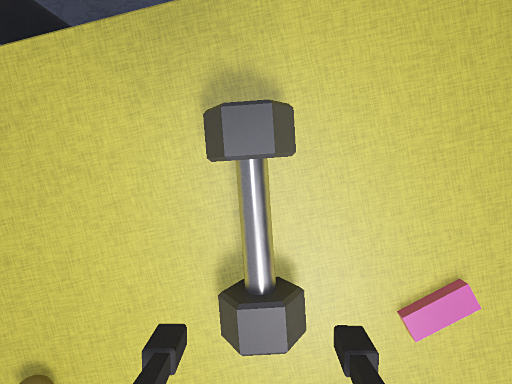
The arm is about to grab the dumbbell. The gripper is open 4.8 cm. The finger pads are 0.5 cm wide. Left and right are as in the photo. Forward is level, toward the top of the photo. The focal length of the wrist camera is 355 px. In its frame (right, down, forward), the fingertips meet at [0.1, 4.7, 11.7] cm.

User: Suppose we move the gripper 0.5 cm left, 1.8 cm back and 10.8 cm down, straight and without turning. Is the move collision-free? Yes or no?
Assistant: Yes

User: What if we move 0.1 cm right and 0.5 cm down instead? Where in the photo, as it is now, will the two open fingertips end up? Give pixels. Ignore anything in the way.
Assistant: [192, 326] and [332, 328]

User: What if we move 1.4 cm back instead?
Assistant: [187, 373] and [332, 375]

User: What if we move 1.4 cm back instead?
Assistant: [188, 375] and [332, 376]

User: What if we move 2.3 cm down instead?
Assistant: [199, 305] and [321, 306]

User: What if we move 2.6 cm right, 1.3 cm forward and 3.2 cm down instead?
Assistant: [265, 266] and [381, 266]

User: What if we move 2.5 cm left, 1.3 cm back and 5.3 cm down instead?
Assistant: [159, 305] and [258, 306]
